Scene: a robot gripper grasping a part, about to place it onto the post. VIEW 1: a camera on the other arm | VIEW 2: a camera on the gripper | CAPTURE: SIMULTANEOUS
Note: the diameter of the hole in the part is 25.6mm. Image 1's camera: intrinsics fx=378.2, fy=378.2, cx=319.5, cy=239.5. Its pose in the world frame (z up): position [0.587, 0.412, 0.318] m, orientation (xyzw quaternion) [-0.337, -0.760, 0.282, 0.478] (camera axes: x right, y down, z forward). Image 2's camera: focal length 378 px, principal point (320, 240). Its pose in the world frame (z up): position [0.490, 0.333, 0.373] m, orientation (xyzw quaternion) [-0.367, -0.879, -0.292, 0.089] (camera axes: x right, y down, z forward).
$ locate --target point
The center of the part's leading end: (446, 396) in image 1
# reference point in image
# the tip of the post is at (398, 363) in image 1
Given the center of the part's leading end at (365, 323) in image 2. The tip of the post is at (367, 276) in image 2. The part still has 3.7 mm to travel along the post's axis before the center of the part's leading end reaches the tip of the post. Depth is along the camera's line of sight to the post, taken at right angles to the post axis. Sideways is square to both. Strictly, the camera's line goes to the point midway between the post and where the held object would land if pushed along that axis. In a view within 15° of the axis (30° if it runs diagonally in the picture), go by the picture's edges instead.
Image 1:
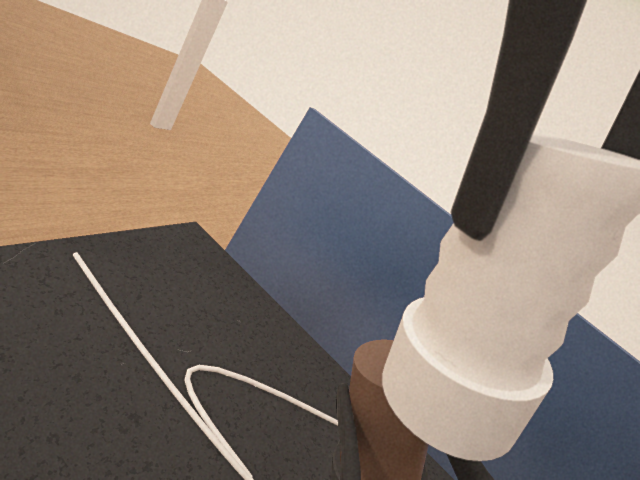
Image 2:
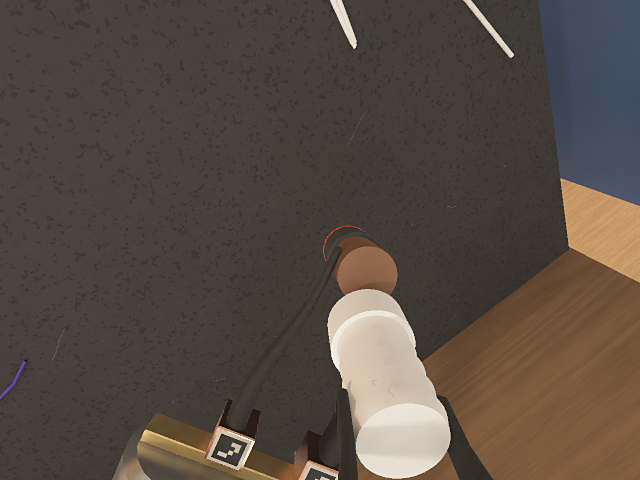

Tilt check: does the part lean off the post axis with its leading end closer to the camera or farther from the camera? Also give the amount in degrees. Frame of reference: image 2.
closer, 9.9 degrees
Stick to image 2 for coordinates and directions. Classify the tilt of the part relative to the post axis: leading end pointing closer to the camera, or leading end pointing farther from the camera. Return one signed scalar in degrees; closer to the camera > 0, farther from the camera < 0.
9.9
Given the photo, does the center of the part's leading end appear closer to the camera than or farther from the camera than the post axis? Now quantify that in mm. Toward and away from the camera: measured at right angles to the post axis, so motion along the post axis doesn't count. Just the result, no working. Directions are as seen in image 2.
farther, 15 mm
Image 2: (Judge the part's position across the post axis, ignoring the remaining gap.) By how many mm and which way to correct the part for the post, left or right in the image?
10 mm right
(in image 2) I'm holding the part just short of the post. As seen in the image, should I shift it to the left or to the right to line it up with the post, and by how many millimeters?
To the right, 10 mm
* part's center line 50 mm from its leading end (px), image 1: (549, 185)
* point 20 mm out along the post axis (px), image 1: (410, 295)
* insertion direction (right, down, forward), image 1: [-0.10, 0.95, 0.29]
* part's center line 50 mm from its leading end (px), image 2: (396, 421)
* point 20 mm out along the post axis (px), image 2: (377, 288)
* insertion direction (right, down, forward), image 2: [-0.04, -0.12, 0.99]
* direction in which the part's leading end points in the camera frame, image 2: [-0.05, -0.31, 0.95]
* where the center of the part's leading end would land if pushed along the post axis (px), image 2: (363, 320)
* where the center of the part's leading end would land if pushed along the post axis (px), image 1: (443, 410)
